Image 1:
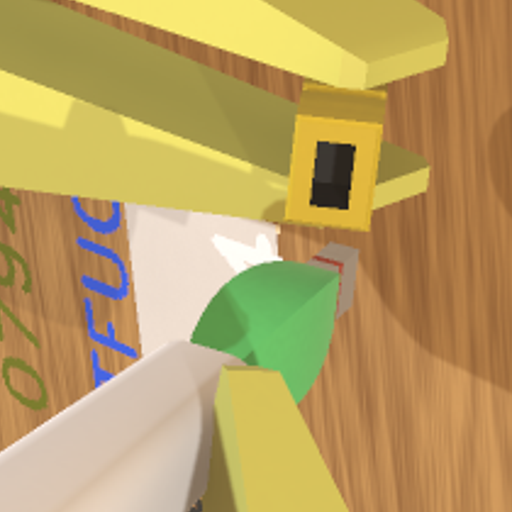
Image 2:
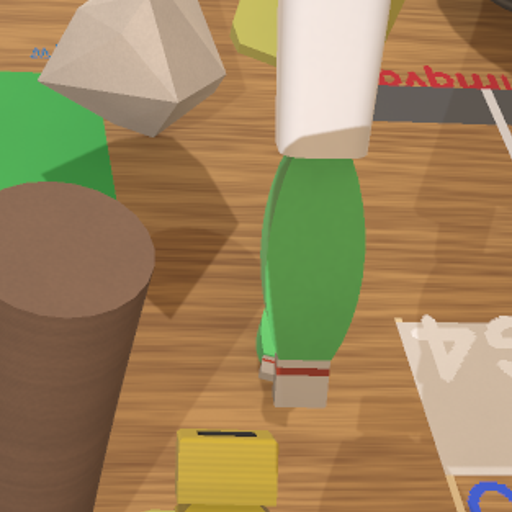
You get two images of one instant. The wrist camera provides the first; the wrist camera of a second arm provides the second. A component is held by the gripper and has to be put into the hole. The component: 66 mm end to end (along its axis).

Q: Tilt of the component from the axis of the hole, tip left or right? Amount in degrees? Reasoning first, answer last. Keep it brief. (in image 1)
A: Tip at (342, 272)
30 mm back along its center line: (171, 424)
If it were straight, that would be at (316, 458)
The difference has a component of 149.8 px left
At about 15.27 px/mm, that's 149.8 / 15.27 = 9.8 mm
Its rear end leans asin(9.8 / 30) = 19° that way, so its tip points right
=> right, 19°
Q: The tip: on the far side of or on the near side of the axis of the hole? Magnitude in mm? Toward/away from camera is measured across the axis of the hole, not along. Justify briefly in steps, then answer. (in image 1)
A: Image 1: tip at (342, 272), hole at (332, 175)
Image 2: tip at (298, 402), hole at (226, 433)
Let g be the gap along the axis, d the offset away from image 1's camera, and s the offset to the right in image 1
s ≈ 1.9 mm
In image 1 it looks 7.4 mm out along the axis: 0.37 g + 0.93 d - 0.01 s = 7.4
In image 2 it looks 3.2 mm out along the axis: 0.99 g + 0.01 d + 0.14 s = 3.2
Solving: g = 2.9 mm, d = 6.8 mm
=> far side, 6.8 mm
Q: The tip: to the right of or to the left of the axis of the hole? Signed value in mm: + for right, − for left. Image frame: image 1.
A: 1.9
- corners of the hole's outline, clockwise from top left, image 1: (317, 140), (356, 145), (347, 210), (309, 205)
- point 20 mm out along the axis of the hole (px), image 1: (315, 280)
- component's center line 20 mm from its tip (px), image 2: (315, 201)
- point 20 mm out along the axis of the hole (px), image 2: (233, 221)
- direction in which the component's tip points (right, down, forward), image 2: [-0.01, 0.90, 0.44]
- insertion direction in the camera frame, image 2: [-0.02, 0.99, 0.12]
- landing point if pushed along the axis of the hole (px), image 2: (297, 433)
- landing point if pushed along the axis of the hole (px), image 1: (344, 257)
